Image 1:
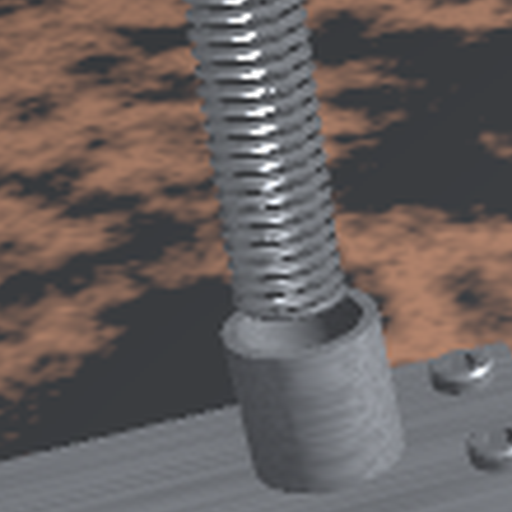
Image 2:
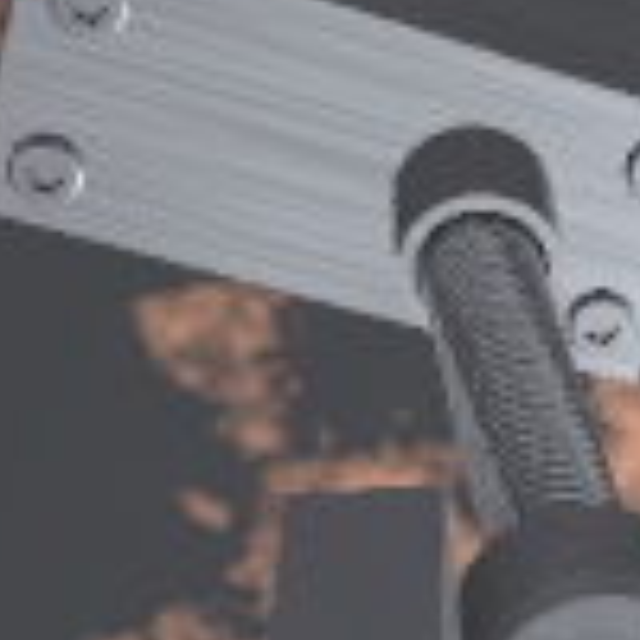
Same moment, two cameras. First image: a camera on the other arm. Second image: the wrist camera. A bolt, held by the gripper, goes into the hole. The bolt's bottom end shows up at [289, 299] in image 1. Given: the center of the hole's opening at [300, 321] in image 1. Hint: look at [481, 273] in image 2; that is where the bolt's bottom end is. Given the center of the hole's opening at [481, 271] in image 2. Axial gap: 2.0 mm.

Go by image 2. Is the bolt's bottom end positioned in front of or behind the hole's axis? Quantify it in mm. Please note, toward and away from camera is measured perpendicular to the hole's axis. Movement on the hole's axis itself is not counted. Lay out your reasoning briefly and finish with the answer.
Image 2: leading end at [481, 273], hole at [481, 271]
Image 1: leading end at [289, 299], hole at [300, 321]
Let g be the gap along the axis, d the offset away from image 2's camera, and s the offset to the right in image 2
s ≈ 0.0 mm
In image 2 it looks 0.1 mm out along the axis: 0.45 g + 0.89 d = 0.1
In image 1 it looks 2.1 mm out along the axis: 0.89 g - 0.39 d + 0.22 s = 2.1
Solving: g = 2.0 mm, d = -0.9 mm
=> 0.9 mm in front
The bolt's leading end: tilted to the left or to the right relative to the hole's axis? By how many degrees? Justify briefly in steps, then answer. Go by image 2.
Leading end at [481, 273]
30 mm back along its center line: [535, 463]
If it were straight, that would be at [505, 468]
The difference has a component of 30.2 px to the right
At about 14.37 px/mm, that's 30.2 / 14.37 = 2.1 mm
Its back end leans asin(2.1 / 30) = 4° that way, so its leading end points to the left
=> 4° left
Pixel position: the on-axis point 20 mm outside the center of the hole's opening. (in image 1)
[253, 112]
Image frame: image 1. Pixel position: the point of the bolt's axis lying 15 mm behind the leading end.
[265, 139]
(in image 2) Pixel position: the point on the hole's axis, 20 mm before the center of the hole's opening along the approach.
[496, 393]
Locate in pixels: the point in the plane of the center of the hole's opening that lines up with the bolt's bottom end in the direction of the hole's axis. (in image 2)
[480, 262]
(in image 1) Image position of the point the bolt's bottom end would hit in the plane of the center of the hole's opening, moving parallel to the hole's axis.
[294, 318]
